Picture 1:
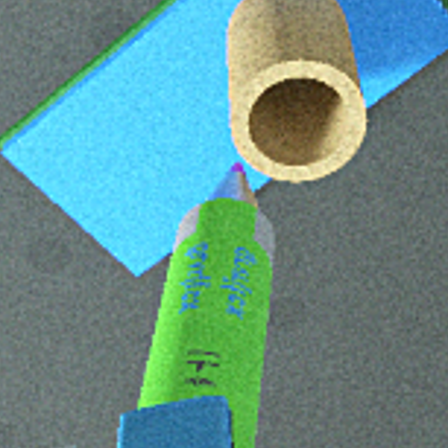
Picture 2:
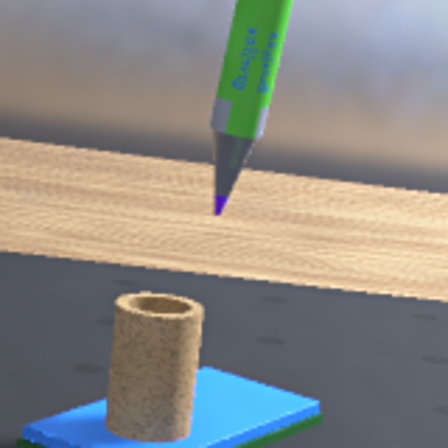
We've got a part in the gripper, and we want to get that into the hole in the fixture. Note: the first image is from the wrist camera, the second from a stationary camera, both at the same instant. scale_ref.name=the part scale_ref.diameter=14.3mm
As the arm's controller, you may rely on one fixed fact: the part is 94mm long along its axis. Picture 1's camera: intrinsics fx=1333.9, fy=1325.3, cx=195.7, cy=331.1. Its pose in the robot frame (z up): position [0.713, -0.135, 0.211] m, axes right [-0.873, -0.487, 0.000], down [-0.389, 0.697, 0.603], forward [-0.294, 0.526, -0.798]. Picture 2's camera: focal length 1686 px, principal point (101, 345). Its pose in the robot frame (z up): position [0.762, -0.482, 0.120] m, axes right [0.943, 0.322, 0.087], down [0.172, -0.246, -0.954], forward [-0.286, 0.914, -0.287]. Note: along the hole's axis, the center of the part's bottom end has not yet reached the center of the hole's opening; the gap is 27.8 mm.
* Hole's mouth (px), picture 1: (298, 122)
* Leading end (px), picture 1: (238, 165)
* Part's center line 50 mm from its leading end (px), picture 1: (208, 346)
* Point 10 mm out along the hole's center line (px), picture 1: (301, 150)
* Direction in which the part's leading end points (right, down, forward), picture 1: [0.10, -0.57, 0.81]
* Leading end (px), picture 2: (217, 215)
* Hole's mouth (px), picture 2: (159, 305)
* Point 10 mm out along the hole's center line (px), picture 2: (163, 270)
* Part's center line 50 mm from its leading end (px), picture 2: (257, 32)
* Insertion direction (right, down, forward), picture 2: [-0.09, 0.95, 0.29]
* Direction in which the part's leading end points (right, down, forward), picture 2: [-0.19, 0.94, 0.30]
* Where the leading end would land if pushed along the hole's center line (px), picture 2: (206, 313)
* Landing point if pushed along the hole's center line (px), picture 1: (234, 86)
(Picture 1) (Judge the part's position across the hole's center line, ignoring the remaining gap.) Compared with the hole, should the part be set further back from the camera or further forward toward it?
Further back
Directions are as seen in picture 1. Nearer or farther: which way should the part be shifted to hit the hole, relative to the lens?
Farther
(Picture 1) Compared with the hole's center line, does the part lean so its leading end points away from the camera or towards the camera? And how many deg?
Away, 3 degrees
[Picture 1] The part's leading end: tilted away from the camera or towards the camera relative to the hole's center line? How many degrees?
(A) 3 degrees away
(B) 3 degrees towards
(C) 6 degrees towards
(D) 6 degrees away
A
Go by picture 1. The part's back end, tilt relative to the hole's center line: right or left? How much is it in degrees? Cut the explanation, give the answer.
Left, 6 degrees
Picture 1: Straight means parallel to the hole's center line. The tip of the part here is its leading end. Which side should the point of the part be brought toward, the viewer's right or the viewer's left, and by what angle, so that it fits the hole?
The viewer's left, 6°
